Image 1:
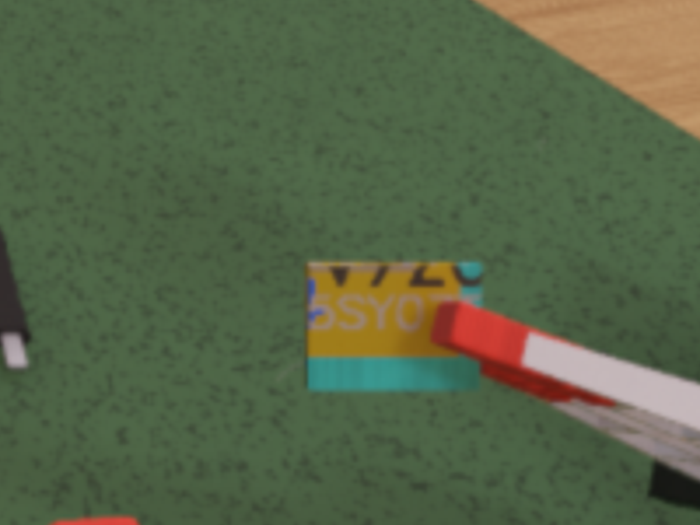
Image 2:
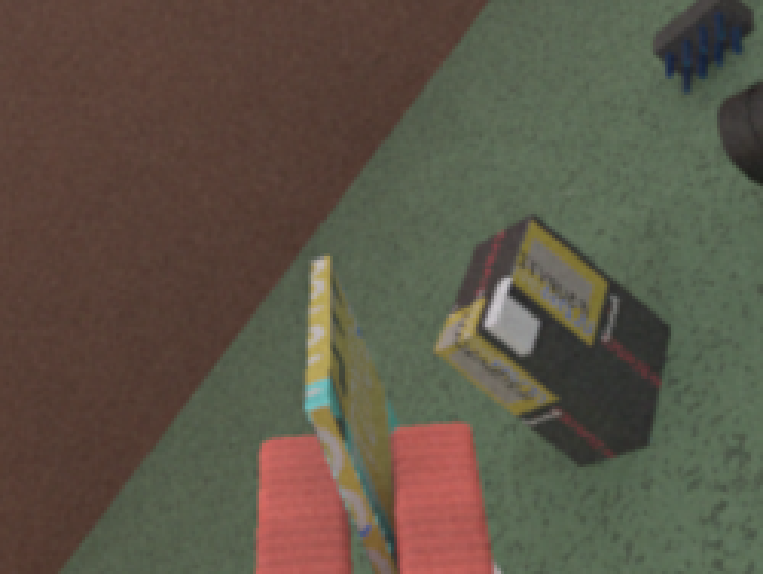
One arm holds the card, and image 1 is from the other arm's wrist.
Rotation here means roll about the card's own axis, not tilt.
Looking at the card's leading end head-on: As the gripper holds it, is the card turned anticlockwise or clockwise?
clockwise
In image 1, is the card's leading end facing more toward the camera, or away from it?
toward
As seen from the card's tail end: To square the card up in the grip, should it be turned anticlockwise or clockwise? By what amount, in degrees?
17.9° clockwise
